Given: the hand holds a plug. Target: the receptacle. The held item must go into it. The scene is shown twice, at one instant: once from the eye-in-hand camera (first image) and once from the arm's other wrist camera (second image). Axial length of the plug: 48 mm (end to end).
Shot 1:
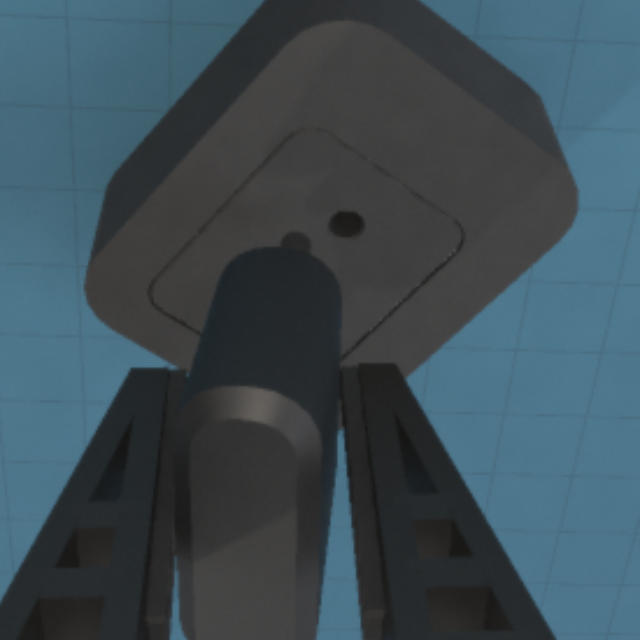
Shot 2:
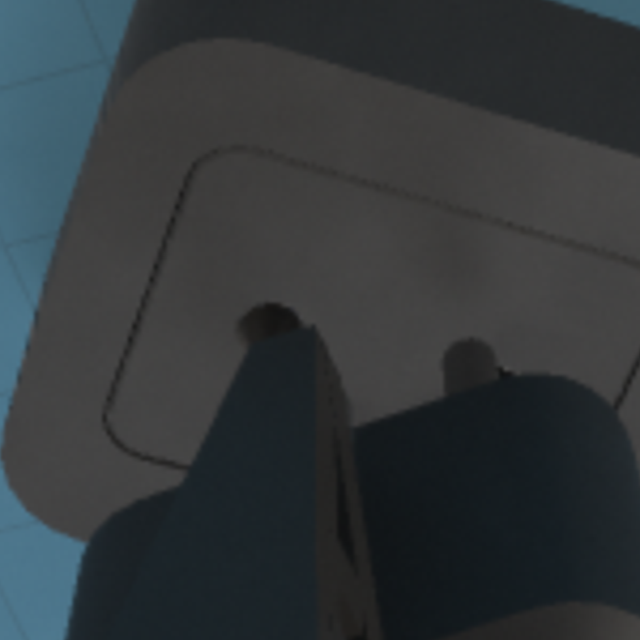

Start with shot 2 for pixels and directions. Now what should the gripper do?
Swing the plug's tail end 9° away from the camera, pivoting on its tip. Roll it 39° clockwise, as seen from its tail end. Shift the plug 1.9 mm right and 0.7 mm away from the camera. Then push it straight in.
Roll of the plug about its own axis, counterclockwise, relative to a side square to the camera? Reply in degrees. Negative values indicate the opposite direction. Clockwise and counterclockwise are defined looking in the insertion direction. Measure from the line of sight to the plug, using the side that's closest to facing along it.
+19
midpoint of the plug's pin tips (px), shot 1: (295, 299)
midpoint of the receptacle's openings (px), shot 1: (304, 266)
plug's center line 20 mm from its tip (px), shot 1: (277, 387)
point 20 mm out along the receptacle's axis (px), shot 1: (307, 359)
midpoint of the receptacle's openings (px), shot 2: (381, 361)
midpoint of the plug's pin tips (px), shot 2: (356, 397)
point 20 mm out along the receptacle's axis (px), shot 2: (377, 528)
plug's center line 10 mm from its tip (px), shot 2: (357, 464)
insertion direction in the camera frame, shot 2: [-0.02, -0.45, 0.89]
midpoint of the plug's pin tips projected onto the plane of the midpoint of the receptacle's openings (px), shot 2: (358, 354)
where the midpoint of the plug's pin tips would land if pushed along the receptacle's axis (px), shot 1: (295, 275)
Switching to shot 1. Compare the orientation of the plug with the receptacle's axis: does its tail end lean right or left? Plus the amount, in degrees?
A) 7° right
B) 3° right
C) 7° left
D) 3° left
C
